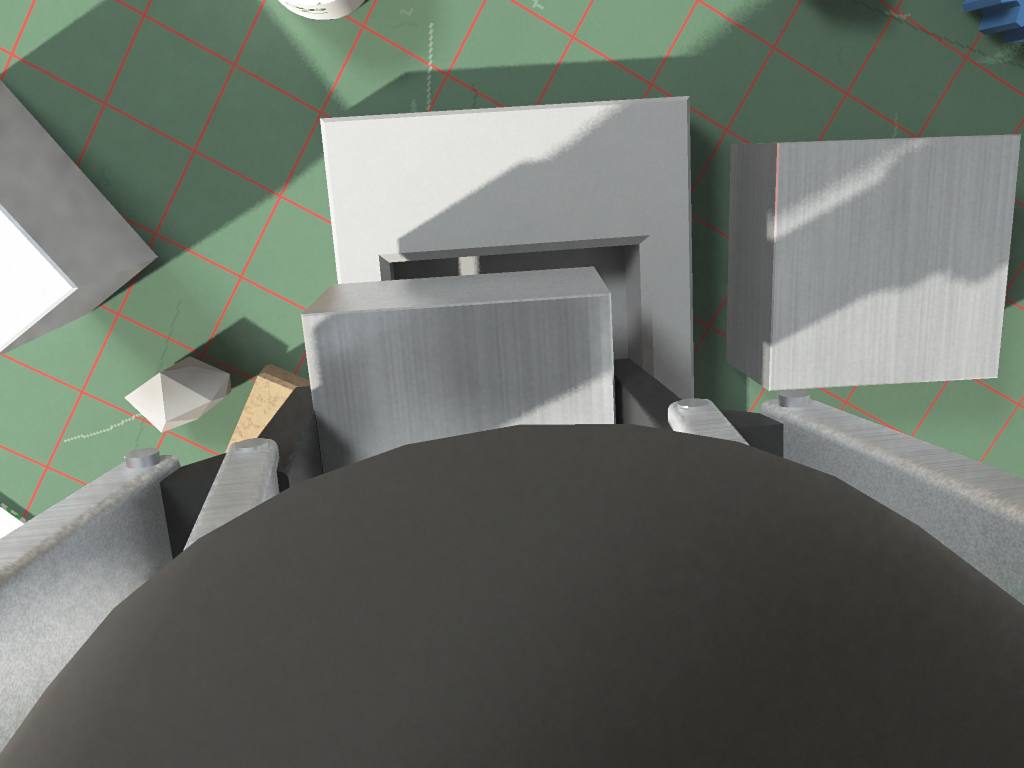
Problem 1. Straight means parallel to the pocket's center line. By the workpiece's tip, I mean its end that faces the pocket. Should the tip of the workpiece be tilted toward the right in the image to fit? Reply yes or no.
no
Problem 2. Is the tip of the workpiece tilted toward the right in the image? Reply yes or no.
yes
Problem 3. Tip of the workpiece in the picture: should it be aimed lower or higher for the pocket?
lower
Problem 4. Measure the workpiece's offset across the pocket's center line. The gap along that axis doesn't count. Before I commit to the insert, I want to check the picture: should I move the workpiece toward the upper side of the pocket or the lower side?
Move it toward the upper side in the picture.
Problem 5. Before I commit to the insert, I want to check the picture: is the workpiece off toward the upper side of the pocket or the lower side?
It's off toward the lower side in the picture.
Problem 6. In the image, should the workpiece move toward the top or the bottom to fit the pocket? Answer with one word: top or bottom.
top
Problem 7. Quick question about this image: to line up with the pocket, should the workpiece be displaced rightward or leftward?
It should be displaced rightward.
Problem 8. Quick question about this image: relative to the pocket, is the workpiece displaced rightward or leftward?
It's displaced leftward.
